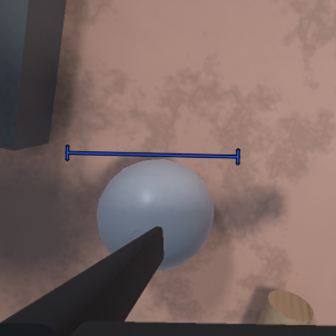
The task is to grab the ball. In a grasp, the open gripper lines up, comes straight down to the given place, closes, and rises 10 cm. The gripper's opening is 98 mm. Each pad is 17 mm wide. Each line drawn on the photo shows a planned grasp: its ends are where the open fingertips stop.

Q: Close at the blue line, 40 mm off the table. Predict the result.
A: A finger catches its edge, and pushes it aside.
